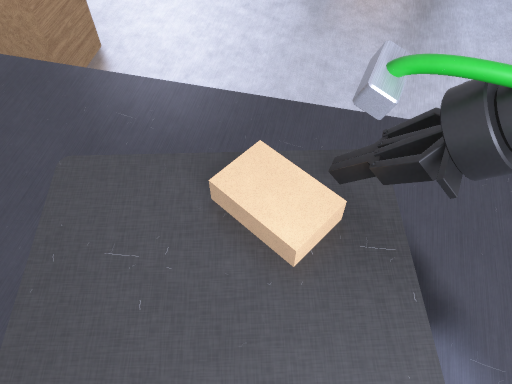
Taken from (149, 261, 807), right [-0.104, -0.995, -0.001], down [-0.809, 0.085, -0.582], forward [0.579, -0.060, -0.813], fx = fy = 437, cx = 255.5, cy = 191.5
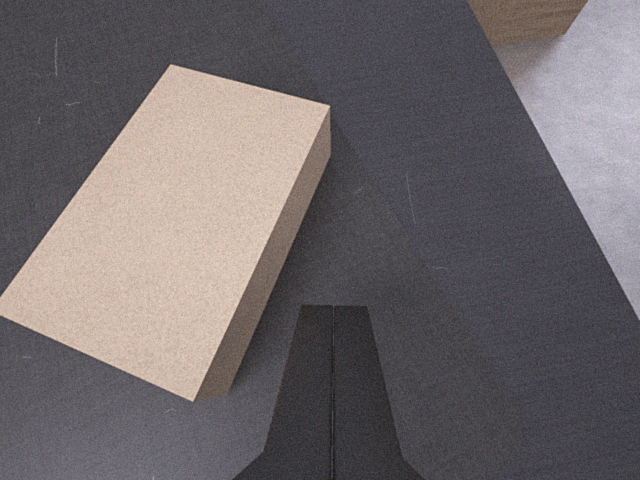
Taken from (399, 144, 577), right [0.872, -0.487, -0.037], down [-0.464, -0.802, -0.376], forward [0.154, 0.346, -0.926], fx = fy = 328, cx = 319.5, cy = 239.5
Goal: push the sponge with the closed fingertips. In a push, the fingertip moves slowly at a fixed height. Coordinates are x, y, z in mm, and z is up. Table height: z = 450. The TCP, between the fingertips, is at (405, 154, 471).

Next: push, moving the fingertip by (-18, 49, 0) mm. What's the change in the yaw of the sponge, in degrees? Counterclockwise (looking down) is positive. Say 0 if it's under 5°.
0
